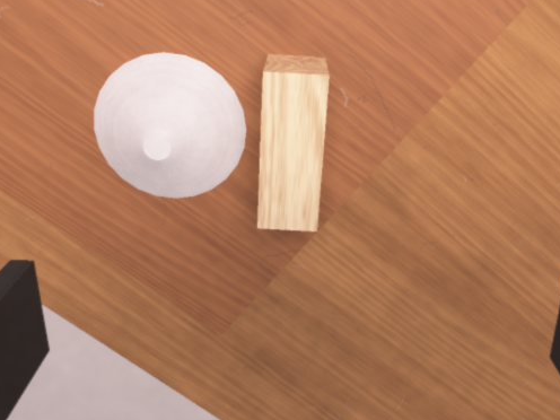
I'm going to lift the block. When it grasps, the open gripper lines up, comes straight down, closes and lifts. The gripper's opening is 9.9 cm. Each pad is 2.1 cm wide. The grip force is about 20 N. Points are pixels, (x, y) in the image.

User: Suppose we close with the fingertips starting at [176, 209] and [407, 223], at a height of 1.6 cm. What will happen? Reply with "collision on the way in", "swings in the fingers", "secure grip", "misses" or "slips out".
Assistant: secure grip
